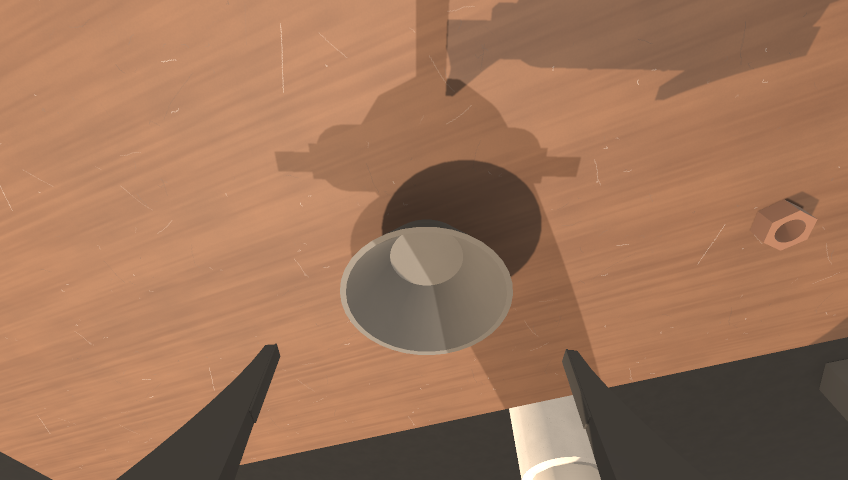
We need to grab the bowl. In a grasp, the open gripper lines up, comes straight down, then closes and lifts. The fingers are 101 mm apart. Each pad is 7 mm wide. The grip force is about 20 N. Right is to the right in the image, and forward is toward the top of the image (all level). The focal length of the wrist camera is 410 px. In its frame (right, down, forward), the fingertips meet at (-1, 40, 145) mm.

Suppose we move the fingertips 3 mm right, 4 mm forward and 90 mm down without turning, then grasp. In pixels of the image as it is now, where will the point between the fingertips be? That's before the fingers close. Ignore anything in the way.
(429, 211)

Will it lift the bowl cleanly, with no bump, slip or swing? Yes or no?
No
